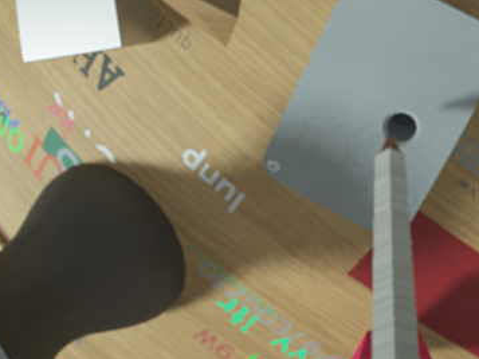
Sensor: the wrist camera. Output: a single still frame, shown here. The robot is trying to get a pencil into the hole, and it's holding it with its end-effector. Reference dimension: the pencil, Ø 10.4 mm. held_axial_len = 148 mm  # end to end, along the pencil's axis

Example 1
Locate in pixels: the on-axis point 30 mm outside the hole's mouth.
(392, 153)

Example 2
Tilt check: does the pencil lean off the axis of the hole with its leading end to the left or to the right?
Left

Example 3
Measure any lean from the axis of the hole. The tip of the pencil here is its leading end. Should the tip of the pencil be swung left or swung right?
It should be swung right.

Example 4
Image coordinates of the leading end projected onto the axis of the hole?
(398, 137)

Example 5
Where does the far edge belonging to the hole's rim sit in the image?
(395, 142)

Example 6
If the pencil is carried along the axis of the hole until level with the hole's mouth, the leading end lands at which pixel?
(393, 124)

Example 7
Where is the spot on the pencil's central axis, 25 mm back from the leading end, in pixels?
(391, 178)

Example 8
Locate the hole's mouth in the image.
(401, 128)

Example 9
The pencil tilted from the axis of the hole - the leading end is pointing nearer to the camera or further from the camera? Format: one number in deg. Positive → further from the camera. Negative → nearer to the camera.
-14.4

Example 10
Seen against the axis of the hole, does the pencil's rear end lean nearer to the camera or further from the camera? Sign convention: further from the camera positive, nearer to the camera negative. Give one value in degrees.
14.4

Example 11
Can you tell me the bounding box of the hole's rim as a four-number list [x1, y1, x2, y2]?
[385, 113, 416, 143]

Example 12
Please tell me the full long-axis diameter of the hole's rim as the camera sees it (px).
31

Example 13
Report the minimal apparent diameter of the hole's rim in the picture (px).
30
